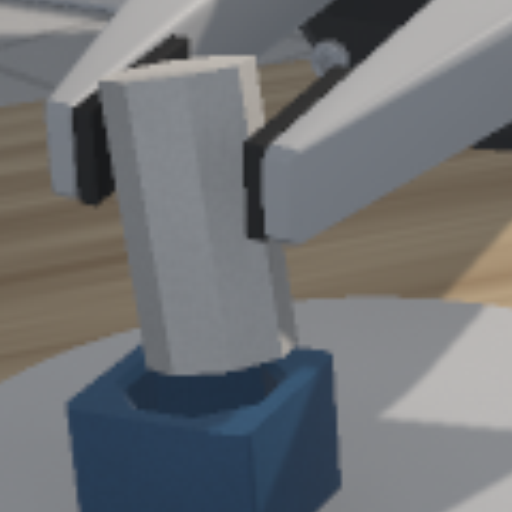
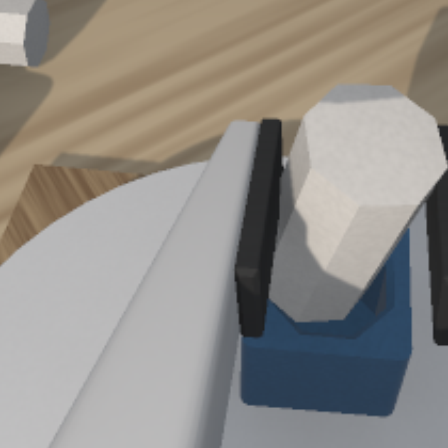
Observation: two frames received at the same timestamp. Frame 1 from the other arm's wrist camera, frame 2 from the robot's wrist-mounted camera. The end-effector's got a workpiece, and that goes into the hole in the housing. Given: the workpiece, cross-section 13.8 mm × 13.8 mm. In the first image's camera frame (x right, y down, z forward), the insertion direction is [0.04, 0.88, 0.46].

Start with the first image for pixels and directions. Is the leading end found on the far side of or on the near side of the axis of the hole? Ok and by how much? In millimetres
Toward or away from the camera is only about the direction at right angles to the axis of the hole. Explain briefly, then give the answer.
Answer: The first image: leading end at (222, 355), hole at (201, 379)
The second image: leading end at (313, 265), hole at (331, 277)
Let g be the gap along the axis, d the offset away from the first image's camera, and s the offset to the right in the first image
s ≈ 2.3 mm
In the first image it looks 2.2 mm out along the axis: 0.91 g + 0.42 d = 2.2
In the second image it looks 1.1 mm out along the axis: 0.54 g - 0.68 d - 0.48 s = 1.1
Solving: g = 2.9 mm, d = -1.0 mm
Final answer: near side, 1.0 mm
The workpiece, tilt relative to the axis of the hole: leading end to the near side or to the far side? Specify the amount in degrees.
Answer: near side, 11°
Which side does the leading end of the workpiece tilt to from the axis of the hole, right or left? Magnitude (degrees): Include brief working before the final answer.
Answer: Leading end at (222, 355)
20 mm back along its center line: (190, 151)
If it were straight, that would be at (205, 159)
The difference has a component of 14.5 px left
At about 10.67 px/mm, that's 14.5 / 10.67 = 1.4 mm
Its top leans asin(1.4 / 20) = 4° that way, so its leading end points right
Final answer: right, 4°
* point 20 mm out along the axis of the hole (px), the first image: (183, 186)
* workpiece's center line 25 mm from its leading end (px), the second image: (368, 157)
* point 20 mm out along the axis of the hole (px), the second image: (347, 174)
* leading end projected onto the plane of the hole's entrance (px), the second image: (311, 278)
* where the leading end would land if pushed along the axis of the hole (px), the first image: (225, 381)
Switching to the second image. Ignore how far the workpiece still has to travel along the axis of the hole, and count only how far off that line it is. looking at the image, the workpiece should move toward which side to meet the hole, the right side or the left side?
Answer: the right side
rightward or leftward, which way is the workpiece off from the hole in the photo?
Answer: leftward
